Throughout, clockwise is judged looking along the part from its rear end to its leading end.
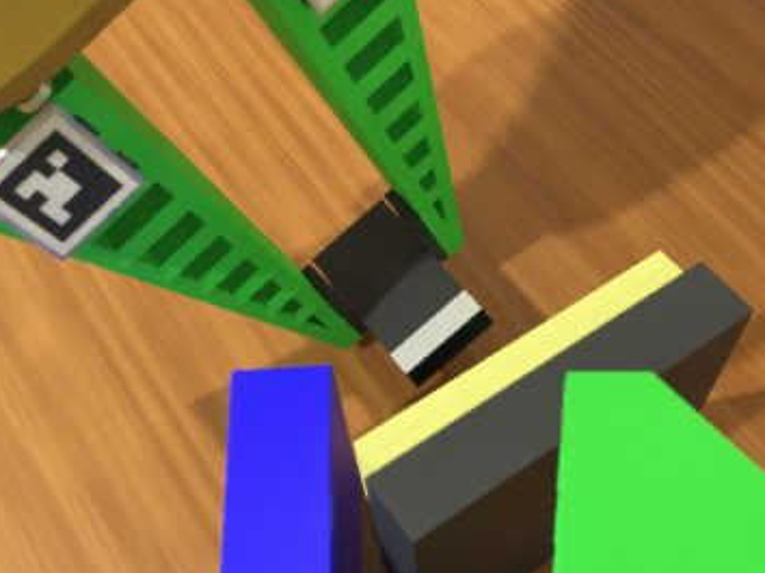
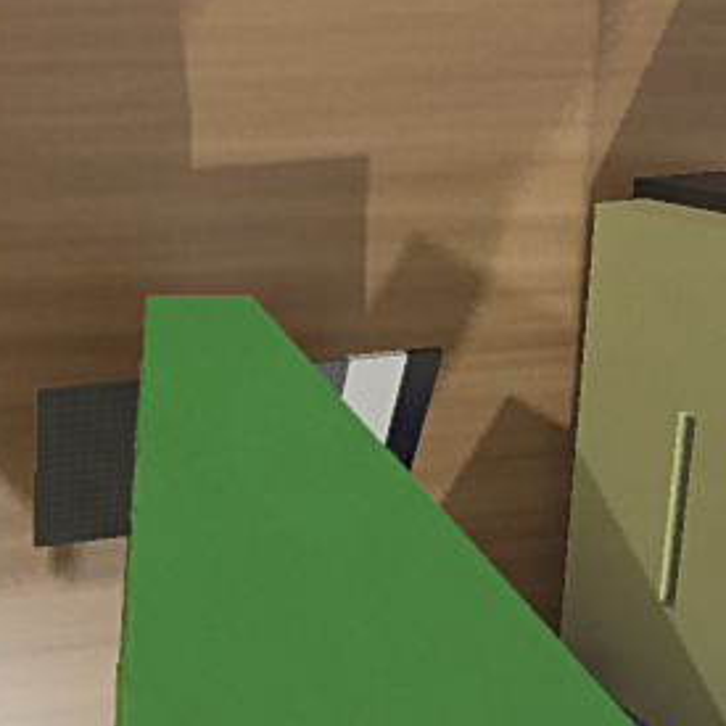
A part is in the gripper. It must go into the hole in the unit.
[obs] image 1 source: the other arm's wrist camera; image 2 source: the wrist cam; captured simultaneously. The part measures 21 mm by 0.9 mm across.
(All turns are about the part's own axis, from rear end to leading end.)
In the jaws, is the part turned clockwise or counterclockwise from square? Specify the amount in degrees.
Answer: 2° counterclockwise
